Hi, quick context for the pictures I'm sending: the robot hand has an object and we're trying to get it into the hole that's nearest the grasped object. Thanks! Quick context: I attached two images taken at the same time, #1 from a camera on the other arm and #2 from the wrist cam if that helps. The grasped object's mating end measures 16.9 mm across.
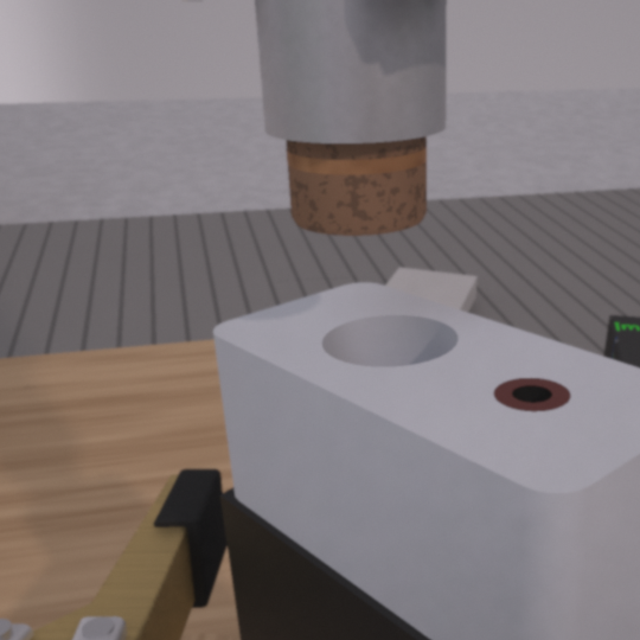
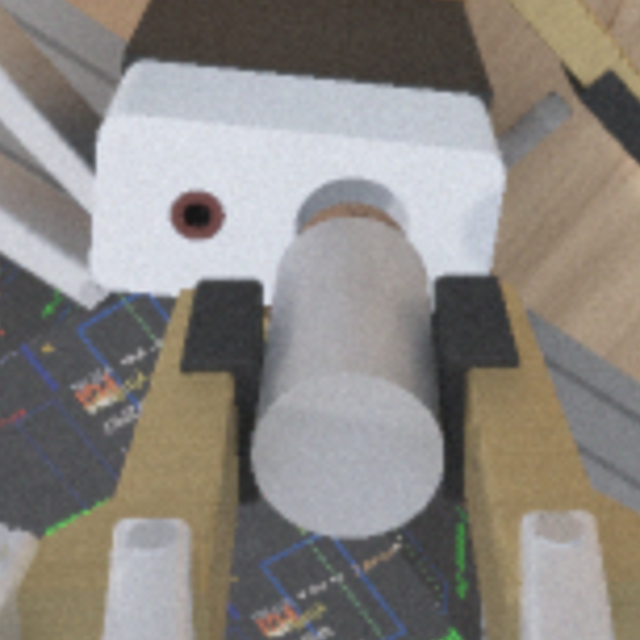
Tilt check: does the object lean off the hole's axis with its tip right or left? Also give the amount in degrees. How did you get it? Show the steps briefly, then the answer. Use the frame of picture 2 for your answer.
Tip at (352, 252)
50 mm back along its center line: (348, 445)
If it were straight, that would be at (357, 444)
The difference has a component of 9.4 px left
At about 8.79 px/mm, that's 9.4 / 8.79 = 1.1 mm
Its tail end leans asin(1.1 / 50) = 1° that way, so its tip points right
Final answer: 1° right
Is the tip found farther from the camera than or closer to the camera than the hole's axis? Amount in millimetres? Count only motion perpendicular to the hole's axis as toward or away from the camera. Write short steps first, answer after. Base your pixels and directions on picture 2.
Picture 2: tip at (352, 252), hole at (352, 231)
Picture 1: tip at (359, 218), hole at (390, 339)
Let g be the gap along the axis, d the offset away from picture 2's camera, and s the offset to the right in picture 2
s ≈ -0.1 mm
In picture 2 it looks 3.1 mm out along the axis: 0.42 g + 0.91 d = 3.1
In picture 1 it looks 15.3 mm out along the axis: 0.93 g + 0.28 d + 0.25 s = 15.3
Solving: g = 17.9 mm, d = -4.9 mm
Final answer: 4.9 mm closer
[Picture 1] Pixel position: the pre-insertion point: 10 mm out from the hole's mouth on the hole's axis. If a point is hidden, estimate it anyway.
(387, 269)
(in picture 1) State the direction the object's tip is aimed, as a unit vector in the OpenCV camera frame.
[0.02, 0.91, 0.41]
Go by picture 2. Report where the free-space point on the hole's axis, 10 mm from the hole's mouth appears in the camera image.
(353, 258)
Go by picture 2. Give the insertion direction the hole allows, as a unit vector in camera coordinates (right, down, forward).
[-0.01, -0.33, 0.94]
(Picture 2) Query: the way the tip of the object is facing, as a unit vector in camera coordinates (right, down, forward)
[0.01, -0.33, 0.94]
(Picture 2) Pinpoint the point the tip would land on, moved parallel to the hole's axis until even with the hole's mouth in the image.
(351, 203)
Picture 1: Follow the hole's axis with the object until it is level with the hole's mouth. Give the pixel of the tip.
(366, 350)
